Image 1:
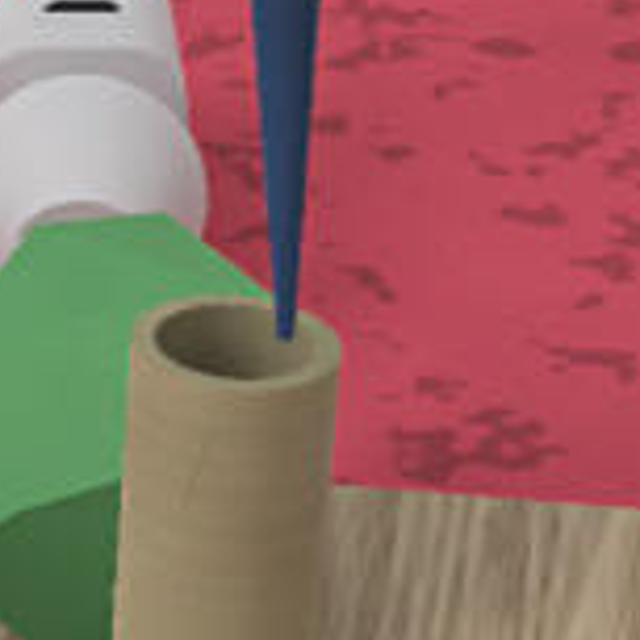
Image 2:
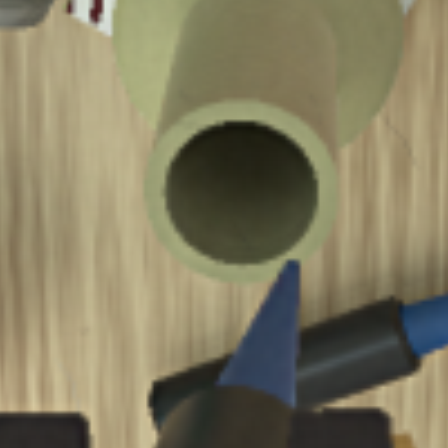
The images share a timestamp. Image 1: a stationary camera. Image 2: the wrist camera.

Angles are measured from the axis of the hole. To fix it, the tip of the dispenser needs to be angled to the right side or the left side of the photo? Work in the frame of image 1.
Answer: It needs to be angled to the left side.
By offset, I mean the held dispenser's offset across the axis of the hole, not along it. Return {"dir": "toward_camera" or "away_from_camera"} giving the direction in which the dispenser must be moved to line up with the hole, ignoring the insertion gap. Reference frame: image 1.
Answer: {"dir": "away_from_camera"}
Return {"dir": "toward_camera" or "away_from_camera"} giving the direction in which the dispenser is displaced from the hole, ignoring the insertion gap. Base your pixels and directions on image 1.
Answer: {"dir": "toward_camera"}
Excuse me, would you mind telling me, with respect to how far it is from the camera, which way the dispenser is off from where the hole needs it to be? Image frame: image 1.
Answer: Too near the camera
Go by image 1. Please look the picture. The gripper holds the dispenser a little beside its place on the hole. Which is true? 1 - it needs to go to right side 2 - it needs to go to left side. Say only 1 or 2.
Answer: 2
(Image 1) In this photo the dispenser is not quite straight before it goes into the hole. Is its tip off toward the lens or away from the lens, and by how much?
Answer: Toward the lens, 4.6°
